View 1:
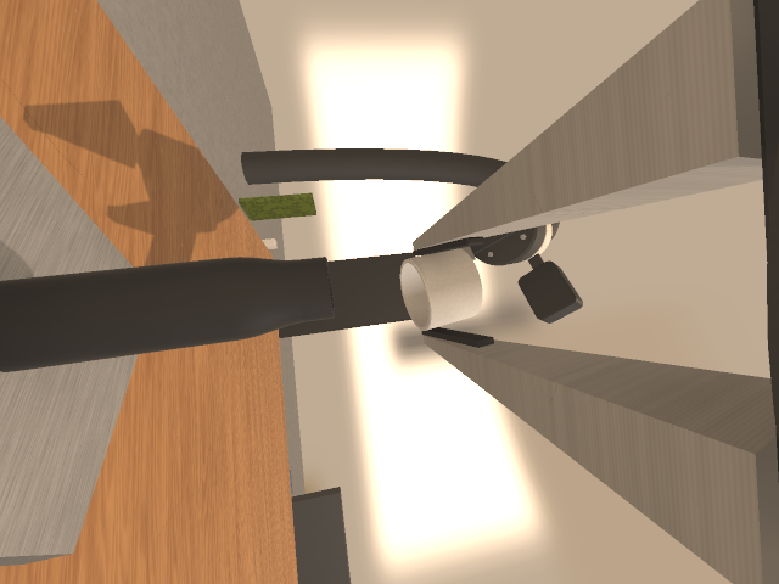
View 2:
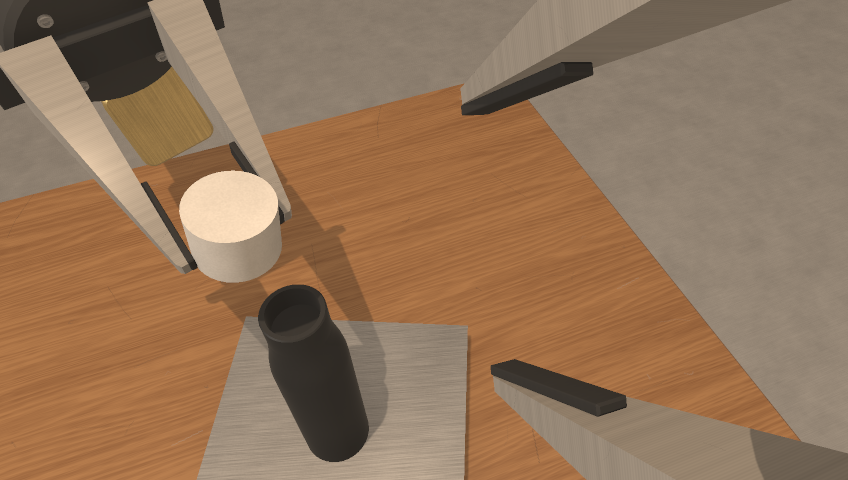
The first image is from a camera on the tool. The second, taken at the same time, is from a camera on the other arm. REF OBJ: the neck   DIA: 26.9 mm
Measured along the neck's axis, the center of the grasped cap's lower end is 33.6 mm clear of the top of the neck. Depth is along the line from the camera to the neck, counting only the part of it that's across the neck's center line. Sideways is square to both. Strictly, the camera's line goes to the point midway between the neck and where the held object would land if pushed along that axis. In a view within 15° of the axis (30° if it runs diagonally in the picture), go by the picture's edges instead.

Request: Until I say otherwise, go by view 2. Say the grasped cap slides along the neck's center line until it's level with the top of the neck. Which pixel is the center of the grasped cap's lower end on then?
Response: (261, 299)

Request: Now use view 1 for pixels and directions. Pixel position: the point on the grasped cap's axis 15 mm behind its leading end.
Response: (446, 286)

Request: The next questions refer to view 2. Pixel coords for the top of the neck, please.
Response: (292, 311)

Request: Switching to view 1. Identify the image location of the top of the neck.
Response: (330, 287)

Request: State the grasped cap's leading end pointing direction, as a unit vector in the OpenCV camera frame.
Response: [-0.93, 0.24, -0.27]

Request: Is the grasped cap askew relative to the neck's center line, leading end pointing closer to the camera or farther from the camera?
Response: closer

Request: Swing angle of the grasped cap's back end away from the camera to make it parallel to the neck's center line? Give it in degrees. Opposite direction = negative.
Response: -7

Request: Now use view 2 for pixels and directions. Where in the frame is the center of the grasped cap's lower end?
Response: (237, 246)

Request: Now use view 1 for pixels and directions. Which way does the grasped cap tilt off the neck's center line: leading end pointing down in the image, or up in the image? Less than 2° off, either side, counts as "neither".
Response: down

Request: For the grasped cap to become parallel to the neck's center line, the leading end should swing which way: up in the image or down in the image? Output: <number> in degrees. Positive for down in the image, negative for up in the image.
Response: -7

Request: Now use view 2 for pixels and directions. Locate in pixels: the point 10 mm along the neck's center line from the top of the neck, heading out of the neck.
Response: (286, 297)

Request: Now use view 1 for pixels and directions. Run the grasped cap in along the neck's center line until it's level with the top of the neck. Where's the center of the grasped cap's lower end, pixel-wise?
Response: (331, 306)

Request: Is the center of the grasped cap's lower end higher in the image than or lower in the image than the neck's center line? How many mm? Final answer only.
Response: 8 mm lower

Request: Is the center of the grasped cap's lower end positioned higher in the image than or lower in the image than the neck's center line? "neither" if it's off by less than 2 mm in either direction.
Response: lower

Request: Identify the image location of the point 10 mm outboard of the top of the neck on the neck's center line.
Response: (353, 284)

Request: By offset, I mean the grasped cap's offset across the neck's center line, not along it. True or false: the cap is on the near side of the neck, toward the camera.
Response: True

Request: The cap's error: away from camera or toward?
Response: Toward the camera.

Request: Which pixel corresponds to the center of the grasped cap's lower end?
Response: (413, 295)

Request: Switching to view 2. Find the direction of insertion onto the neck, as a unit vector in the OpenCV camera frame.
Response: [0.03, 0.64, 0.77]
